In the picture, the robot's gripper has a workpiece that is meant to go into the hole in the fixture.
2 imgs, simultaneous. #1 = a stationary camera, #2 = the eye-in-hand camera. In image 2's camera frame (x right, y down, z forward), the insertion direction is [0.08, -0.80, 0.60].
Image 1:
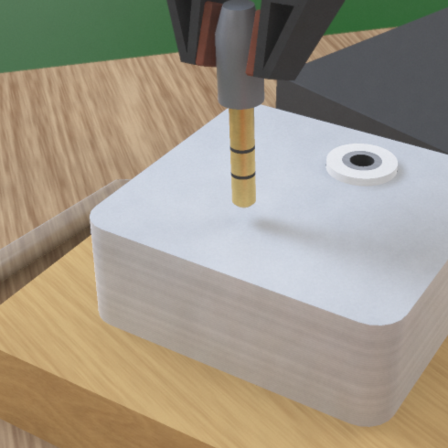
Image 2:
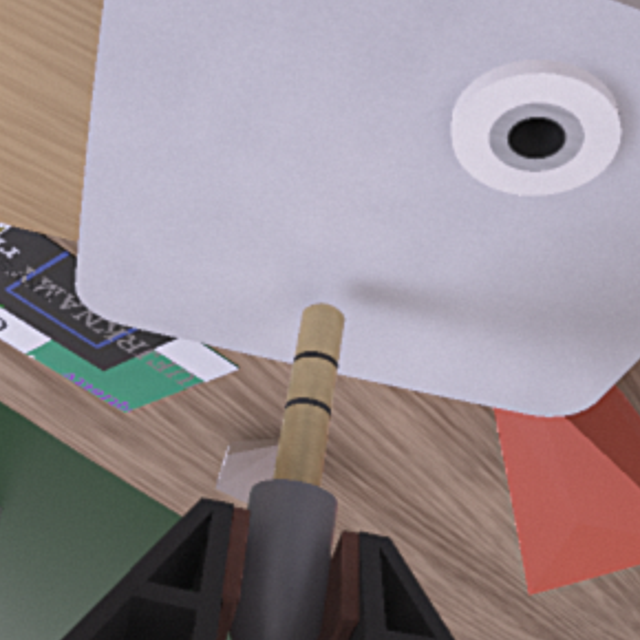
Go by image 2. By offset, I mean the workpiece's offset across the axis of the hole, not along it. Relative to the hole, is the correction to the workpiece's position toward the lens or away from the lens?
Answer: Toward the lens
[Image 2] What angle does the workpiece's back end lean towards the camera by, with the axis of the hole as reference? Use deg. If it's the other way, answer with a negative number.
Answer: 1
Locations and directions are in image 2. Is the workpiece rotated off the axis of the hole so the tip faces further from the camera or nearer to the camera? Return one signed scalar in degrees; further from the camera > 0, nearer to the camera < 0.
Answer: 1
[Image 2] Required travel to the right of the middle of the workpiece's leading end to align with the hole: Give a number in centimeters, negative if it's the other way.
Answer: 2.68
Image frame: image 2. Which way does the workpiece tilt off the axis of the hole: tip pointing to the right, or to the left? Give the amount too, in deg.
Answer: 2° right
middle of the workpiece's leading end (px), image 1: (244, 203)
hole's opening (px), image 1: (362, 160)
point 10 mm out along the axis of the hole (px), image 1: (364, 129)
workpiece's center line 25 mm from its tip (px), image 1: (241, 117)
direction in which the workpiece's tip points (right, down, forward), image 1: [0.04, 0.83, 0.55]
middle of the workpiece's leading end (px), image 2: (324, 311)
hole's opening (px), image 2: (536, 138)
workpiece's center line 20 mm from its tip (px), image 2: (304, 431)
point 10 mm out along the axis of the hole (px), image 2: (541, 200)
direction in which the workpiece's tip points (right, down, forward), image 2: [0.11, -0.79, 0.60]
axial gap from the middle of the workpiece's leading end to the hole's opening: 0.25 cm
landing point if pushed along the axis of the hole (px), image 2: (325, 298)
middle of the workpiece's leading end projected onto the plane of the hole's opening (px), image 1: (244, 211)
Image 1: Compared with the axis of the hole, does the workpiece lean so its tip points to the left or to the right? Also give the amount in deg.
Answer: 2° right
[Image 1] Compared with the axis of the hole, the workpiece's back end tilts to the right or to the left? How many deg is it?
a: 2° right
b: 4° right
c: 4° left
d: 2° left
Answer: d
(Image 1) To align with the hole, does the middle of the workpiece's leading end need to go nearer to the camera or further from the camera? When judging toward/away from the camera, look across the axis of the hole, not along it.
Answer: further
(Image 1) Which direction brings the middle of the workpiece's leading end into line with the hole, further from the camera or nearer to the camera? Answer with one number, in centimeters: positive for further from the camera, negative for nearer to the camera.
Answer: 3.01
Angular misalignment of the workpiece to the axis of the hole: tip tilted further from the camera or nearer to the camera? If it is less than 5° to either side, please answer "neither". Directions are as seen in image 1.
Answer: neither
